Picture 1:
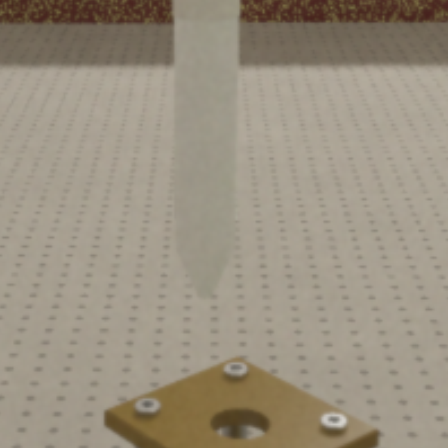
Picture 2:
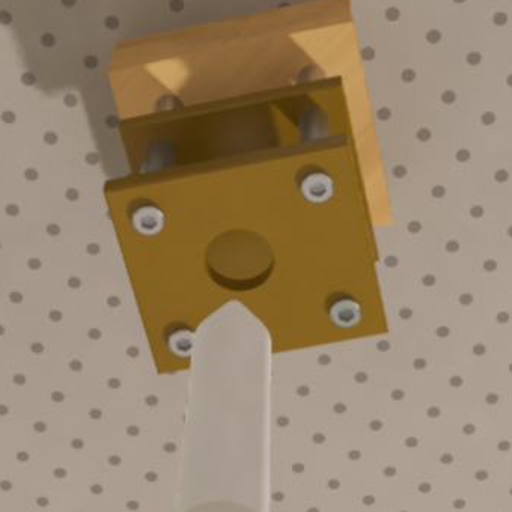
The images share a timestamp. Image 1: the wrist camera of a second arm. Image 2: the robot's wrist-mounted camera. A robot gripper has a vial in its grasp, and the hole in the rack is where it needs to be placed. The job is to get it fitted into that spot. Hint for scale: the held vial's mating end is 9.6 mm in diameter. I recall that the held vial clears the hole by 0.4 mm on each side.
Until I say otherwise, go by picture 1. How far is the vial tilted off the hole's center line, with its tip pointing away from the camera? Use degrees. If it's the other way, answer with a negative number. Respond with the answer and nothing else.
0
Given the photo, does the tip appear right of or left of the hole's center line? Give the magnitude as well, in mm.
Left, 6.1 mm
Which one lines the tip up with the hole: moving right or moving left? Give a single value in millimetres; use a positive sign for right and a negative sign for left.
6.1
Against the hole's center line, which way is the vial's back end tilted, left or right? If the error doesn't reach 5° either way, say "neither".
neither
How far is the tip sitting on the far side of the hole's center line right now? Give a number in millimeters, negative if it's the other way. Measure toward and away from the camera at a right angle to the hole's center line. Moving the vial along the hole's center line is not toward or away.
-3.5
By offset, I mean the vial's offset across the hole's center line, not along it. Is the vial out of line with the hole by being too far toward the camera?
Yes
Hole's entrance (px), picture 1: (240, 423)
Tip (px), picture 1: (204, 295)
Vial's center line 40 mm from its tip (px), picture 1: (206, 52)
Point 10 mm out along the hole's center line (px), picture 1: (241, 372)
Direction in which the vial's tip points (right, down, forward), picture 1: [0.01, 0.92, 0.40]
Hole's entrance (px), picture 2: (239, 260)
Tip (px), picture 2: (234, 308)
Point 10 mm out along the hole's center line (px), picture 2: (237, 294)
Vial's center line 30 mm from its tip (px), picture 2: (226, 447)
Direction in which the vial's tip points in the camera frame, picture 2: [0.01, -0.46, 0.89]
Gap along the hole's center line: 25.8 mm
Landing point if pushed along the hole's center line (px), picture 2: (239, 217)
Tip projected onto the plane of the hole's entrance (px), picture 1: (204, 433)
